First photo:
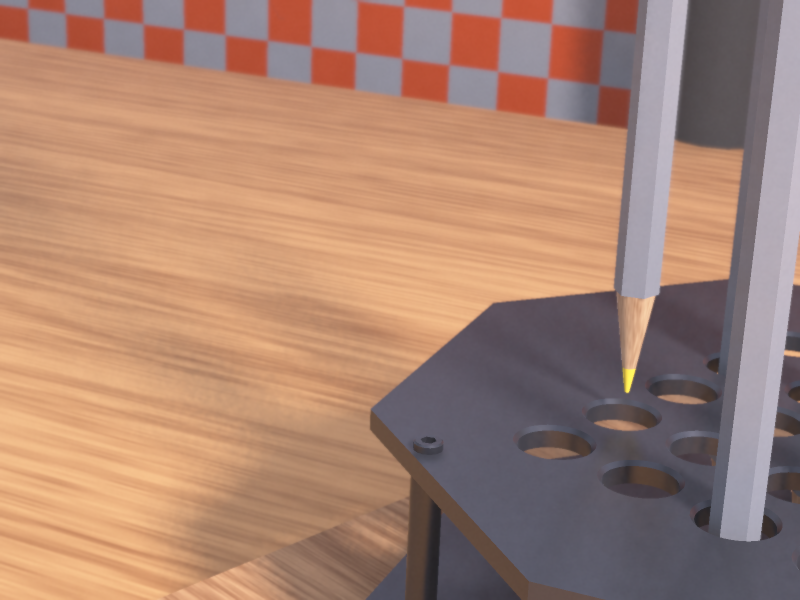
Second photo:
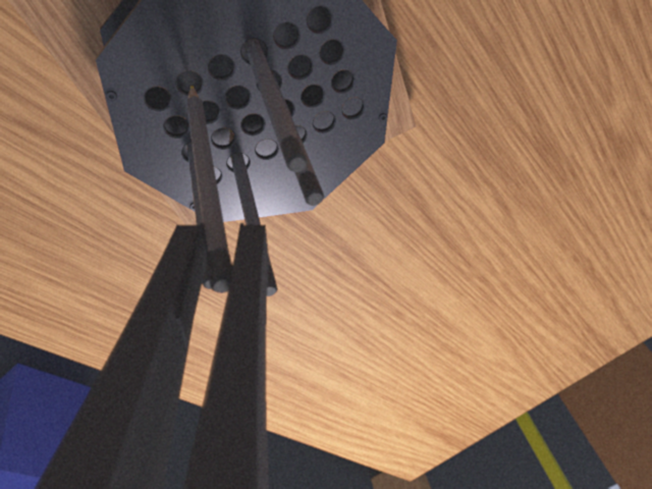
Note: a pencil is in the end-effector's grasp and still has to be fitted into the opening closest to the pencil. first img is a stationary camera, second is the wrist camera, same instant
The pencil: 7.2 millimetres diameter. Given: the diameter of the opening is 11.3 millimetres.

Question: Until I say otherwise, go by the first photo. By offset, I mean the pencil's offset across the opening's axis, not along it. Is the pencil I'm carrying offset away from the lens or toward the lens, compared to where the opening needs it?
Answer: It's offset away from the lens.
